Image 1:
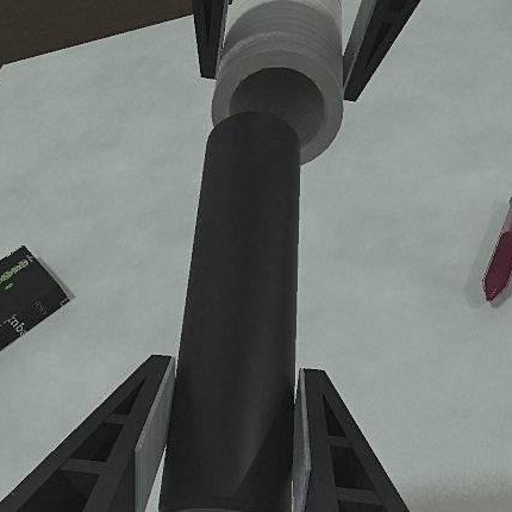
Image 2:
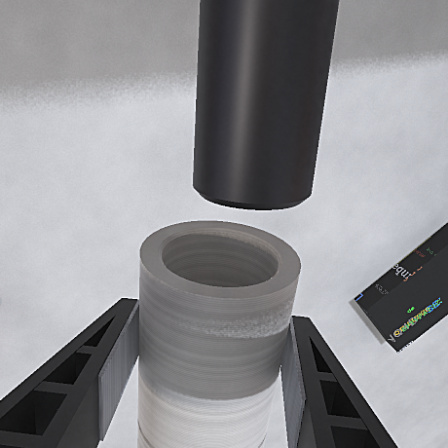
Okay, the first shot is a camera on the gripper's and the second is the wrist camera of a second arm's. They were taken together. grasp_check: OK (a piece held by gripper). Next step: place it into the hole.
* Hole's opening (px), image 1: (276, 115)
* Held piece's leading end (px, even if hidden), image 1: (253, 146)
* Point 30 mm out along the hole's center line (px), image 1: (267, 204)
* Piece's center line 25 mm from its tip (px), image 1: (246, 238)
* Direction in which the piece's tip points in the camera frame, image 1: [0.10, -0.87, 0.49]
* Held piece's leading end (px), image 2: (250, 195)
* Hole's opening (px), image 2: (220, 254)
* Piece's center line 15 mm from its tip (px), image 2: (259, 101)
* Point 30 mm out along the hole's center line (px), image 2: (239, 75)
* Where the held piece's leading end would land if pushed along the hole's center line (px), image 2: (242, 254)
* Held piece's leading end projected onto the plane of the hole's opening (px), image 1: (257, 116)
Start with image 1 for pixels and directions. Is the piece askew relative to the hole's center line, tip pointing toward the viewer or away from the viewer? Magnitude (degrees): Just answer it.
7° toward
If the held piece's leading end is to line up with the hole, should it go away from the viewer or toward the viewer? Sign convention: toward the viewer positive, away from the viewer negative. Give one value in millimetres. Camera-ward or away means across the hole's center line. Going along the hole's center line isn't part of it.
+0.6
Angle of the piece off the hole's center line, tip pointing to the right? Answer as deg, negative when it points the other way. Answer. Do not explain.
-2
